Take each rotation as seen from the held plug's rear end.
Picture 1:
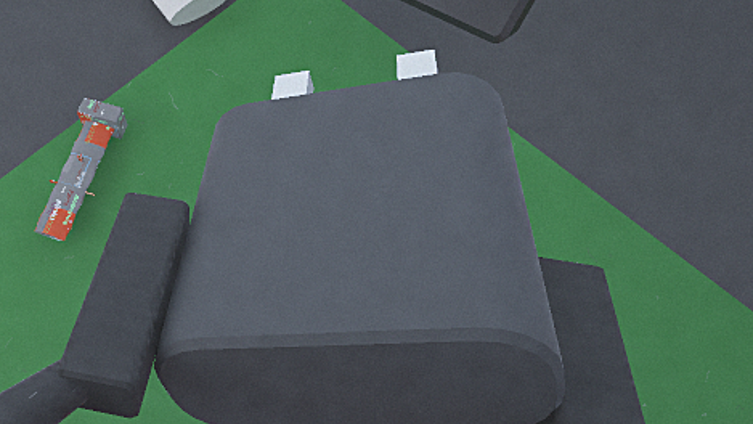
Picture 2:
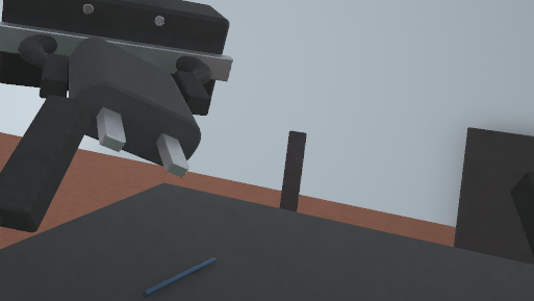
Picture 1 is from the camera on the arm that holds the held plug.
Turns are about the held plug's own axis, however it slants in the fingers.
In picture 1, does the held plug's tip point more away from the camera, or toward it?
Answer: Away

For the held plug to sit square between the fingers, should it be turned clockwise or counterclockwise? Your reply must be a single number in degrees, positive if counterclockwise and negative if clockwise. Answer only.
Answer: -19.6

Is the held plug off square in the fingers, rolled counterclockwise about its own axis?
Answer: Yes
